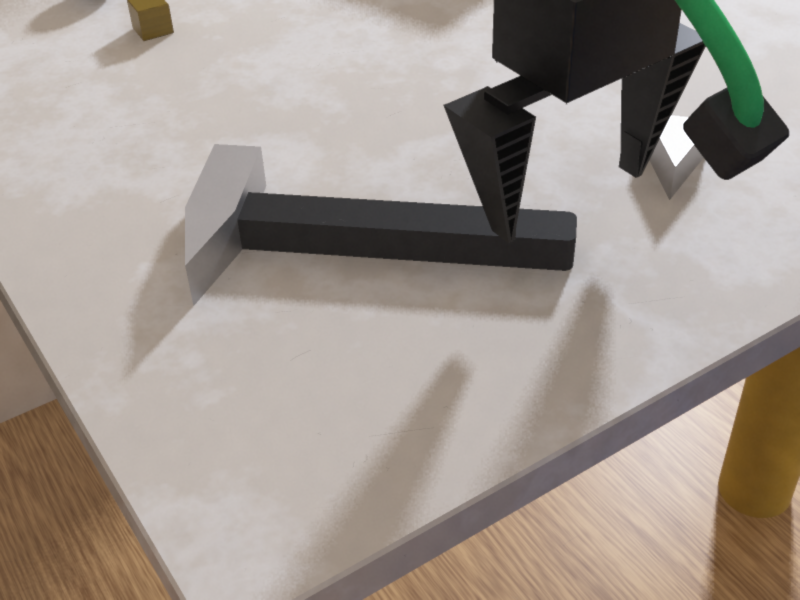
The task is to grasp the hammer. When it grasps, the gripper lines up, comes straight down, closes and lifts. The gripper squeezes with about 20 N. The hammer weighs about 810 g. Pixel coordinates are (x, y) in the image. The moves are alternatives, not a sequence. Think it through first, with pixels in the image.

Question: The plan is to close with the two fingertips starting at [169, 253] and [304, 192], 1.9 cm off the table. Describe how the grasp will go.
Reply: Way in: clear.
The fingers overlap it by 1.2 cm from their tips.
They meet a corner or a slope.
That's too steep for friction to hold.
Answer: It slips out of the fingers as they lift.

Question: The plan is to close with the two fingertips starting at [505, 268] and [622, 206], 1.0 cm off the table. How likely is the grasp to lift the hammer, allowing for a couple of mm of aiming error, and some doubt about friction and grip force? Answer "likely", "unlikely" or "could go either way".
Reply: Way in: clear.
The fingers overlap it by 1.3 cm from their tips.
They meet a corner or a slope.
That's too steep for friction to hold.
Answer: unlikely
